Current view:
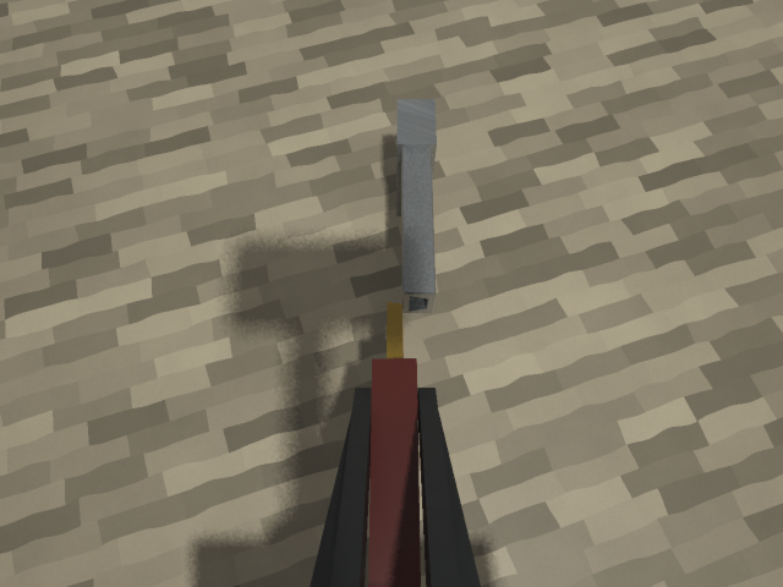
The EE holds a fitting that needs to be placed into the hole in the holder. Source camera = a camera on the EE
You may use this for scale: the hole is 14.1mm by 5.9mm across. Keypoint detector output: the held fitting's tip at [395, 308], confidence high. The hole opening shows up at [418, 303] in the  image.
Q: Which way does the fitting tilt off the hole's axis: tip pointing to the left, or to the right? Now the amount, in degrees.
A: 0.1° left
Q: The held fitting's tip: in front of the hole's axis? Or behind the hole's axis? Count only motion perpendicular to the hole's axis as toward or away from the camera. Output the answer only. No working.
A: In front
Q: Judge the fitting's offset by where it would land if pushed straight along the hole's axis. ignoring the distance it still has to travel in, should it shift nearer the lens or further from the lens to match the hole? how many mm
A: further from the lens, 9 mm
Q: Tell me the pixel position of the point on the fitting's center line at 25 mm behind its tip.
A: [395, 388]
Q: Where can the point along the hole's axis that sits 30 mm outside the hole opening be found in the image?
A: [420, 395]
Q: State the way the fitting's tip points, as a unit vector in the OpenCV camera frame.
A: [0.00, -0.92, 0.39]
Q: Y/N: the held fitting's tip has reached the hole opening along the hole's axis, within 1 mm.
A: No
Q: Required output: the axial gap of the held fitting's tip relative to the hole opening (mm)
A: 5
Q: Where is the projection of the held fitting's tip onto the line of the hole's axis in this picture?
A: [418, 317]
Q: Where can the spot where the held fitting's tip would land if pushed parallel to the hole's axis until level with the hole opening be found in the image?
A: [395, 294]
